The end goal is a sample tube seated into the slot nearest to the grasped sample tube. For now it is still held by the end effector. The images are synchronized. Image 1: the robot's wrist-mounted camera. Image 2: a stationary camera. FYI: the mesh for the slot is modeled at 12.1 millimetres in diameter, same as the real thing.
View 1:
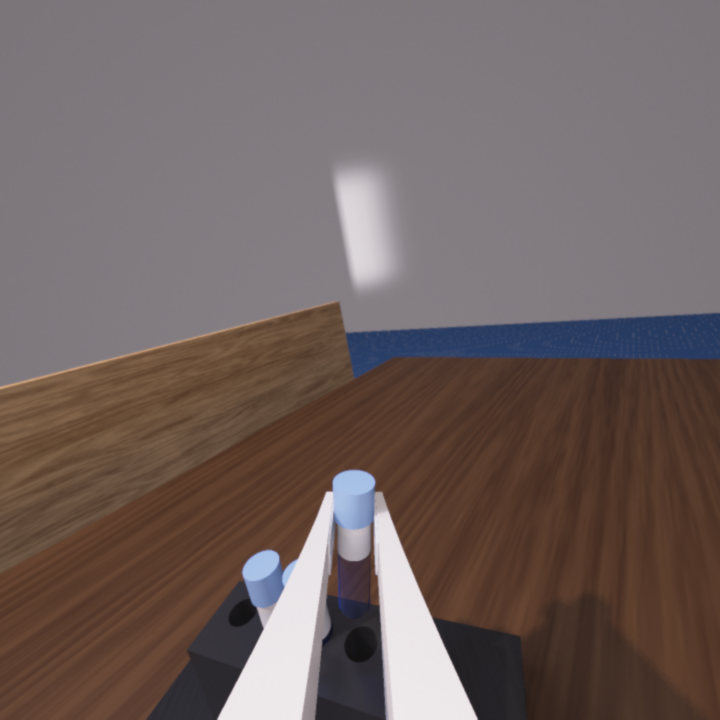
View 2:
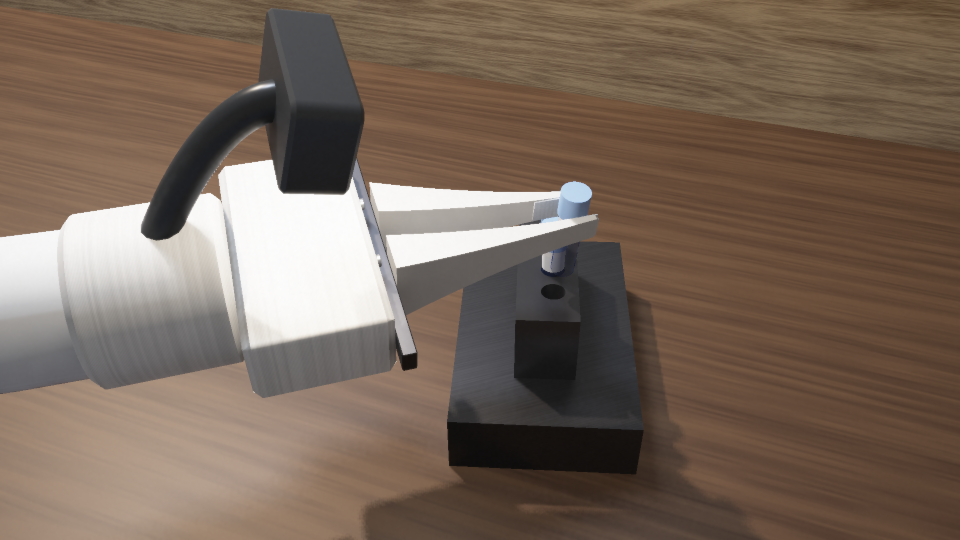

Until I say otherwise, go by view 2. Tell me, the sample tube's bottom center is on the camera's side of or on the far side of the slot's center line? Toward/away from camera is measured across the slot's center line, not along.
far side

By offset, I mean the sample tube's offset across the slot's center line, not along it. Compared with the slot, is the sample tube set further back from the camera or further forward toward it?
Further back

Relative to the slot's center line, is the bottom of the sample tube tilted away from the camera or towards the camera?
away

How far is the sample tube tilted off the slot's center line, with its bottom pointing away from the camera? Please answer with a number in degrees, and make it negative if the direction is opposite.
9

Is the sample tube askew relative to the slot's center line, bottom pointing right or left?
left
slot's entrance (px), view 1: (360, 643)
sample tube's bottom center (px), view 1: (354, 604)
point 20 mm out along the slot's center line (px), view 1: (350, 599)
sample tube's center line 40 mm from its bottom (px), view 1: (354, 508)
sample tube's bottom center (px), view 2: (562, 269)
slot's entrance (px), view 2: (553, 291)
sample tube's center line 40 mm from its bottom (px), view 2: (573, 208)
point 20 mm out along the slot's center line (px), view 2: (555, 259)
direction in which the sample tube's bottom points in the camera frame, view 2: [-0.05, 0.68, 0.74]
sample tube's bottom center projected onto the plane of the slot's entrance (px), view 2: (560, 290)
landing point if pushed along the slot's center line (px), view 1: (361, 632)

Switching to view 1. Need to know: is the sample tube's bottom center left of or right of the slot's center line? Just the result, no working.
right

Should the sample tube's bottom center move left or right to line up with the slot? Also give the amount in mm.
left, 1.0 mm
